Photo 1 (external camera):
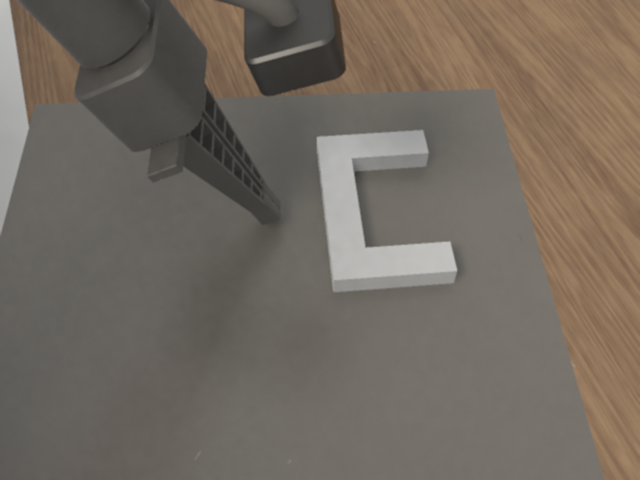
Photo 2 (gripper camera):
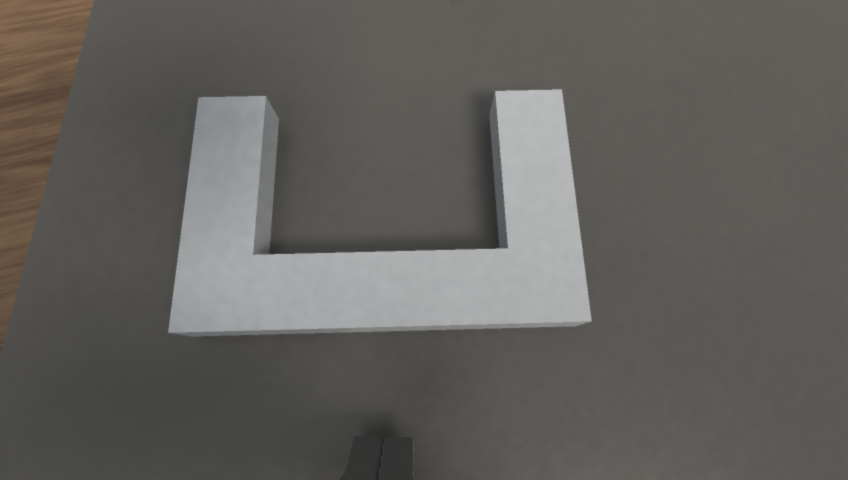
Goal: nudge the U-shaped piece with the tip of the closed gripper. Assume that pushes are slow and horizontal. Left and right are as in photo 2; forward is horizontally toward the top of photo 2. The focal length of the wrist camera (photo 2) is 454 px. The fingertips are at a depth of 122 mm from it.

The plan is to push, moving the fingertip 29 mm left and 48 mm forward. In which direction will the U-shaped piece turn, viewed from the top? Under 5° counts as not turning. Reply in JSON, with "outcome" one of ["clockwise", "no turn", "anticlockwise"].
{"outcome": "clockwise"}
